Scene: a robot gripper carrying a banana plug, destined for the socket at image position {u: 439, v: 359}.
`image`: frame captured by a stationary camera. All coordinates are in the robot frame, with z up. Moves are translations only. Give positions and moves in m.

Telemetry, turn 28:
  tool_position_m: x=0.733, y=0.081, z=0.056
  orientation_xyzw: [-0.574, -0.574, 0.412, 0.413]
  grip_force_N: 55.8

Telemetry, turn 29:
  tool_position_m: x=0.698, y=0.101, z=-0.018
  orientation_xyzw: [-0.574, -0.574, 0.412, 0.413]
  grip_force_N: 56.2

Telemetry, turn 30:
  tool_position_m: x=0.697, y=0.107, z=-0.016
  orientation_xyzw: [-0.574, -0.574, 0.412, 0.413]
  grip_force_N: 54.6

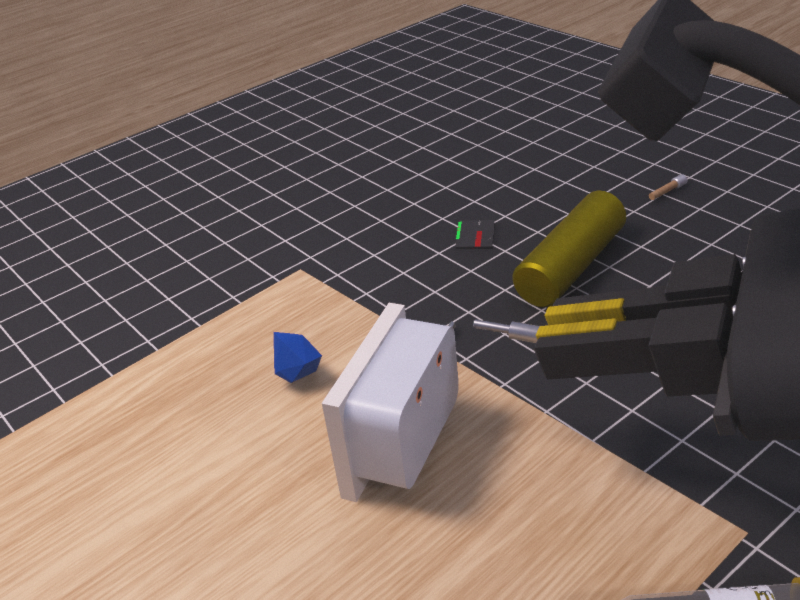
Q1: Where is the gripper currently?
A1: x=0.697, y=0.107, z=-0.016

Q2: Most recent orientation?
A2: [-0.574, -0.574, 0.412, 0.413]

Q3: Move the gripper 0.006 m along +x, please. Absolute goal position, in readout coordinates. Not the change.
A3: x=0.703, y=0.107, z=-0.016
